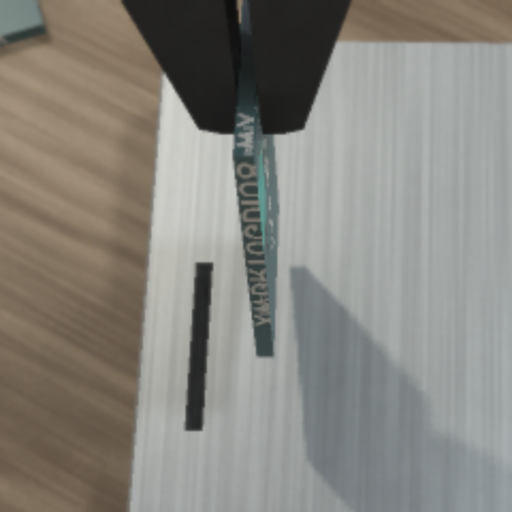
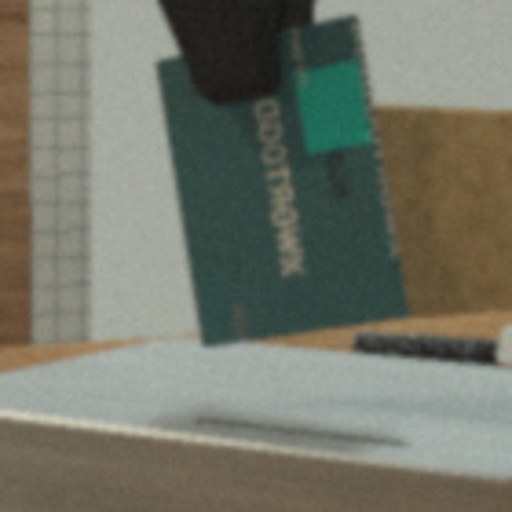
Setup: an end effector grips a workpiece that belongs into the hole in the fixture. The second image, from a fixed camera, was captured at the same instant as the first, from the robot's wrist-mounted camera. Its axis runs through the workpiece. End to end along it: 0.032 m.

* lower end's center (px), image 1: [268, 280]
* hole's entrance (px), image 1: [199, 344]
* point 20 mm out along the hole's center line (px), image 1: [173, 269]
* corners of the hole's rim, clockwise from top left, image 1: [195, 261], [213, 262], [202, 431], [184, 430]
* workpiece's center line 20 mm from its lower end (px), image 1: [256, 158]
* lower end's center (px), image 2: [303, 333]
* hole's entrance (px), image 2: [299, 431]
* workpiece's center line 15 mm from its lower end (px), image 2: [280, 194]
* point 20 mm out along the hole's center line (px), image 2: [301, 236]
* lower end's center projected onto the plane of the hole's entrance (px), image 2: [302, 412]
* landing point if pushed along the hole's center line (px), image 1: [273, 311]

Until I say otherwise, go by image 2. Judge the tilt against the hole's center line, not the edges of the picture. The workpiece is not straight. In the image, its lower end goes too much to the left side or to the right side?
right

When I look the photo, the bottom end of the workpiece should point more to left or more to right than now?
left

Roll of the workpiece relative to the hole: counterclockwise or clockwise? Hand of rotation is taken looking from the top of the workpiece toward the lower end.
counterclockwise

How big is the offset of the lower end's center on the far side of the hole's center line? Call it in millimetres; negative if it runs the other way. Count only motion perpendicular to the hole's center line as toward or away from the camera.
11

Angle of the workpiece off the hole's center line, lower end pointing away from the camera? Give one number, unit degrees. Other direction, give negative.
-6

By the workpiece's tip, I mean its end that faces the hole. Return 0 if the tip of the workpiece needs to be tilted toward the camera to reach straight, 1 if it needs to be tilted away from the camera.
1

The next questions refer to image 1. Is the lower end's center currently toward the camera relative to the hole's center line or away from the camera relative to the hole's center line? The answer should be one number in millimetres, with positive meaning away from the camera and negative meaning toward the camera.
2

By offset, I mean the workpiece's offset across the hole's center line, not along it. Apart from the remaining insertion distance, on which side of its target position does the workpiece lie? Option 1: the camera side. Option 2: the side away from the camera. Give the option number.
2

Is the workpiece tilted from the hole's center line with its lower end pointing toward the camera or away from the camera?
toward

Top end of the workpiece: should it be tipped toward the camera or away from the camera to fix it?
toward
